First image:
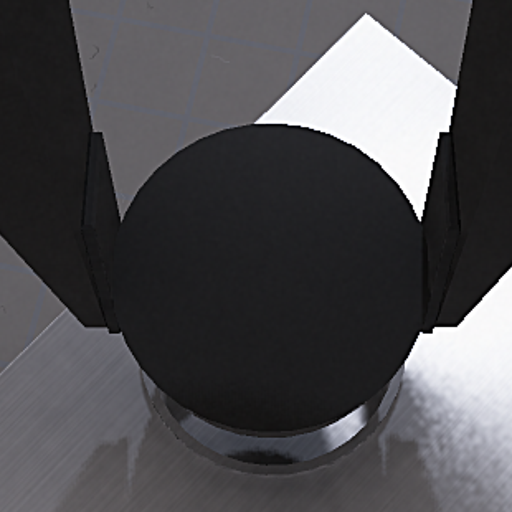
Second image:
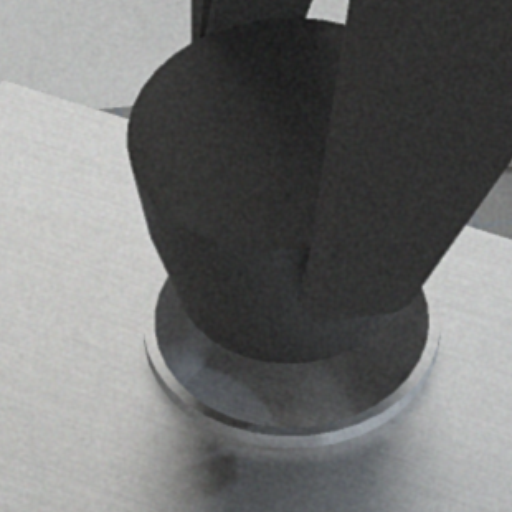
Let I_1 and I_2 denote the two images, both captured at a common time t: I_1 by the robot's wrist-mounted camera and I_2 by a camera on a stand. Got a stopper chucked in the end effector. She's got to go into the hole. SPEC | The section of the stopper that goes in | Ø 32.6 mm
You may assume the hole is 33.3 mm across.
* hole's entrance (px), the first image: (272, 342)
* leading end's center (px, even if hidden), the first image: (270, 323)
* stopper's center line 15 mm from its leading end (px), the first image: (270, 293)
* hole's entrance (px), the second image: (291, 317)
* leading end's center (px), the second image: (292, 270)
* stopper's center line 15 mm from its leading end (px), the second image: (287, 184)
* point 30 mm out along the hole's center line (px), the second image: (290, 141)
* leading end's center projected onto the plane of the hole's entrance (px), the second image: (293, 316)
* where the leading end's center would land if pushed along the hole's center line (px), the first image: (271, 340)
